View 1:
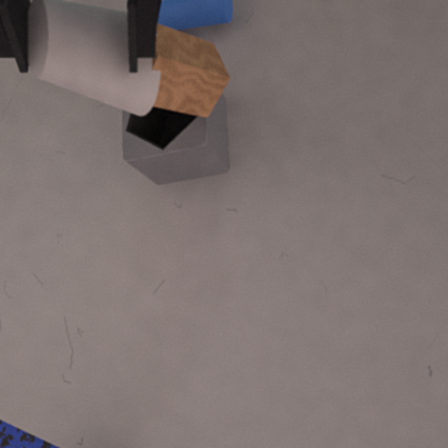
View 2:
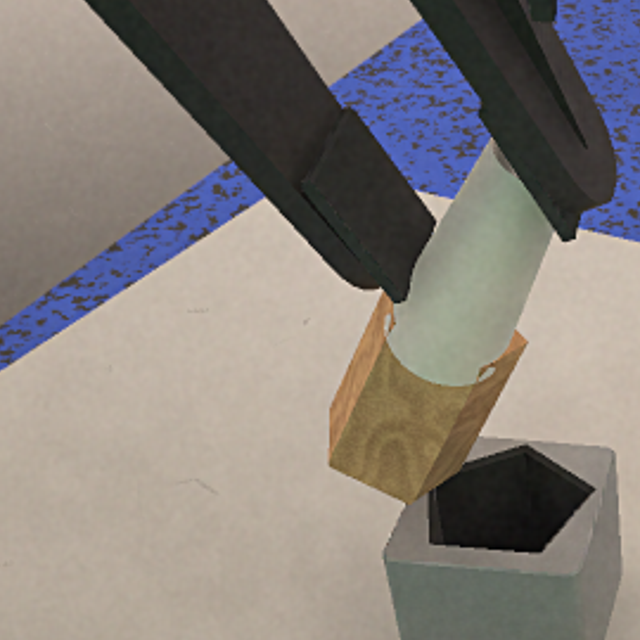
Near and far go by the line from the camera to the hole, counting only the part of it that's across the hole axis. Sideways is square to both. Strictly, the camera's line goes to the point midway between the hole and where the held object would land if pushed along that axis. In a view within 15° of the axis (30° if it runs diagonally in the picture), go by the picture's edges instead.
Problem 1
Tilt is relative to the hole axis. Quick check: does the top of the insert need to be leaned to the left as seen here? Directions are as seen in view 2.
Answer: Yes.
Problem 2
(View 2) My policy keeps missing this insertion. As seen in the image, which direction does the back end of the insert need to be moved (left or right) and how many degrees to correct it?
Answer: Left, 29 degrees
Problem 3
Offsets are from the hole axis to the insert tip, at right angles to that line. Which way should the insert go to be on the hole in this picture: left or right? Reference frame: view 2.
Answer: right
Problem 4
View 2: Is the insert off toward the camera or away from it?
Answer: away
